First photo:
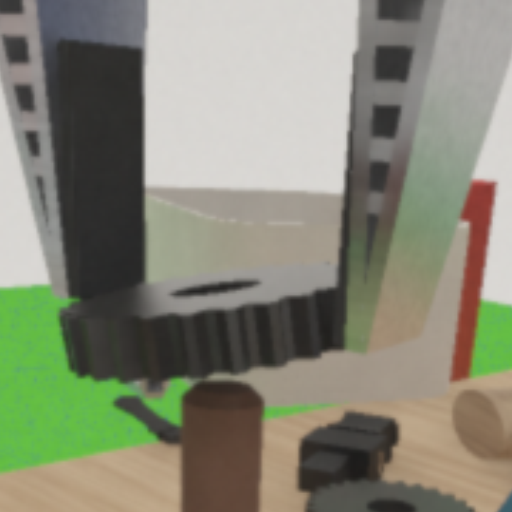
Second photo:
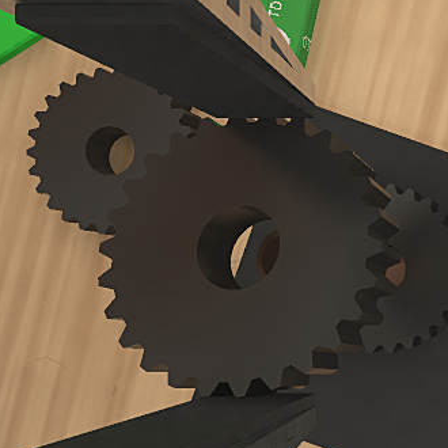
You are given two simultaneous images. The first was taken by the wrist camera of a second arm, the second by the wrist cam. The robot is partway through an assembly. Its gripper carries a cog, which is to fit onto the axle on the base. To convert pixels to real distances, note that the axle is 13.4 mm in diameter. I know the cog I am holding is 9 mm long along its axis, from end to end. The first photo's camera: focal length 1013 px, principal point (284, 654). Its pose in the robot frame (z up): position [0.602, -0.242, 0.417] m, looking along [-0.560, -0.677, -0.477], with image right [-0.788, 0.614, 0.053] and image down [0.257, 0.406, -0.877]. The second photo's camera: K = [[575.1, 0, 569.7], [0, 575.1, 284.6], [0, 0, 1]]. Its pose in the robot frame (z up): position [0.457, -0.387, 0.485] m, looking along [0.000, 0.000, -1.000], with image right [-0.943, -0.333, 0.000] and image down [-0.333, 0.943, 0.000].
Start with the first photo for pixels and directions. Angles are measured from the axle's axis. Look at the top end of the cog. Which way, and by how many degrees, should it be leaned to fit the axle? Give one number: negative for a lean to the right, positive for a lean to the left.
-9.8°

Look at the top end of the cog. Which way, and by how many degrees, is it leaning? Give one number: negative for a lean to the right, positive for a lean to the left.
+9.8°

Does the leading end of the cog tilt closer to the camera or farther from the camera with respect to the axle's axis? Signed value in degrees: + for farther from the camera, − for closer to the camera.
-2.1

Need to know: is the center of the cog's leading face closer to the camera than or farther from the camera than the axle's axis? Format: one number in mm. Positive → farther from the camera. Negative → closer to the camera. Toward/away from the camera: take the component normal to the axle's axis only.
0
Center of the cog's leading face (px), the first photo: (223, 345)
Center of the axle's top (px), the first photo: (222, 386)
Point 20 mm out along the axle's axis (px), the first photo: (226, 251)
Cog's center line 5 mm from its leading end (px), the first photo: (218, 312)
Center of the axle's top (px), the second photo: (286, 260)
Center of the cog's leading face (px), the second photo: (269, 258)
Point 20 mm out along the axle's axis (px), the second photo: (221, 254)
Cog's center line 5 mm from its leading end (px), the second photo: (251, 251)
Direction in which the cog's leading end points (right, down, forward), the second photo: [0.07, 0.16, 0.98]
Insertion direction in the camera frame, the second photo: [0.00, 0.00, 1.00]
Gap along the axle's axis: 6 mm
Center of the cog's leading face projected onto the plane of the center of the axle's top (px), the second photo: (286, 259)
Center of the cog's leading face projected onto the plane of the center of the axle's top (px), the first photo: (222, 386)

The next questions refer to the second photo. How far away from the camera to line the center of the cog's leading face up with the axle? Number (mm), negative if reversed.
0
